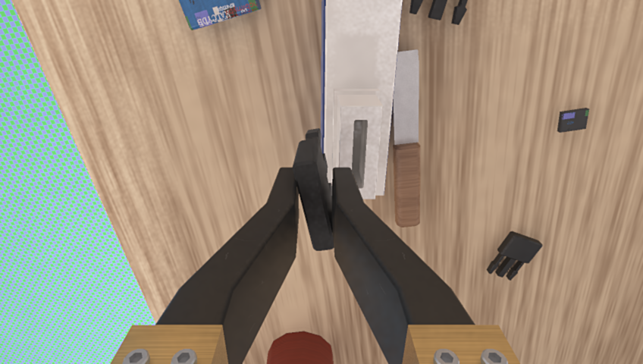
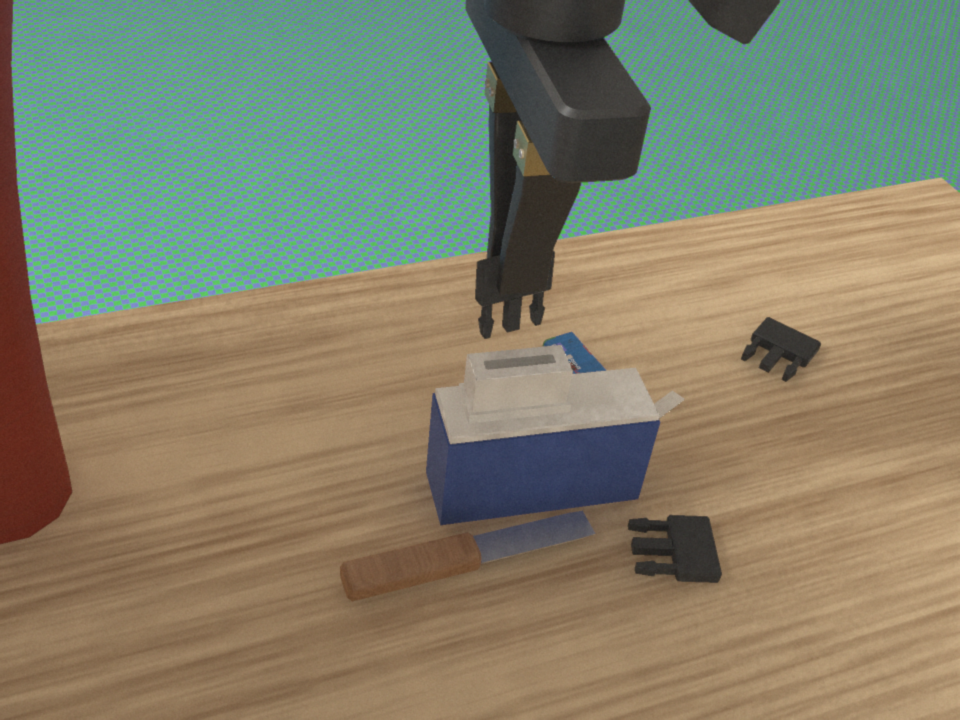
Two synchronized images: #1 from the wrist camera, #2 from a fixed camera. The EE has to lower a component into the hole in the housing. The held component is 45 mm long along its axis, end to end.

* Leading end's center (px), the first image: (320, 160)
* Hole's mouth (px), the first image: (359, 155)
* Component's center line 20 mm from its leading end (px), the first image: (318, 179)
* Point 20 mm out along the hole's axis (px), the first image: (363, 172)
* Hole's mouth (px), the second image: (519, 361)
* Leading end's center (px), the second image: (510, 328)
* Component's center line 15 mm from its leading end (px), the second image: (512, 305)
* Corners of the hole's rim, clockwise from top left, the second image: (482, 361), (552, 354), (556, 362), (486, 369)
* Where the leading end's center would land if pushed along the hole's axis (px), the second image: (509, 336)
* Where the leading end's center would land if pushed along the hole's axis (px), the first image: (320, 156)
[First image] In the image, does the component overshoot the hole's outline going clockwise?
No.
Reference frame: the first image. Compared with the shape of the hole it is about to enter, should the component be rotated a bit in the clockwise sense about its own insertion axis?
Yes
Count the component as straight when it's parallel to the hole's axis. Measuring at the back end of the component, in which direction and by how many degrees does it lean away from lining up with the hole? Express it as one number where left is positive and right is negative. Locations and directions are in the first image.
+3.7°
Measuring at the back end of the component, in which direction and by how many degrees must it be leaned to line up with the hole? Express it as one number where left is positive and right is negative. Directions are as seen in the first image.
-3.7°
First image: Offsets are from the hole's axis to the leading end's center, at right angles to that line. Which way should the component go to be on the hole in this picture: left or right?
right
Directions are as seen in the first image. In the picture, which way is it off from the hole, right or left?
left
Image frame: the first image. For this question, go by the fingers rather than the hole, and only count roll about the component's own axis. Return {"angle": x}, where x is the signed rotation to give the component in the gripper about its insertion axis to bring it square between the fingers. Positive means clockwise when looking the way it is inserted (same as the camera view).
{"angle": 11.6}
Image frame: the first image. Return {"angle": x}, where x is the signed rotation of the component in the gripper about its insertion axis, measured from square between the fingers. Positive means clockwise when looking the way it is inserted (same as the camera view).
{"angle": -11.6}
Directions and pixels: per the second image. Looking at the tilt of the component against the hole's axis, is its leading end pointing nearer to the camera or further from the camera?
Nearer
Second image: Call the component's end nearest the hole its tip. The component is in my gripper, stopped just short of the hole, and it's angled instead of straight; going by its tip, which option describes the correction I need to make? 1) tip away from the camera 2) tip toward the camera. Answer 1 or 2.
1
